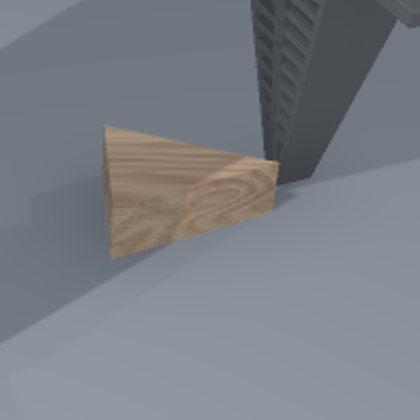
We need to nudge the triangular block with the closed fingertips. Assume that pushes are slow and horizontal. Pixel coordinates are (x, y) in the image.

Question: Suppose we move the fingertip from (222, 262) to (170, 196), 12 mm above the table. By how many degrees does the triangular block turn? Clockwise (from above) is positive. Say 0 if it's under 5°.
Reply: 0
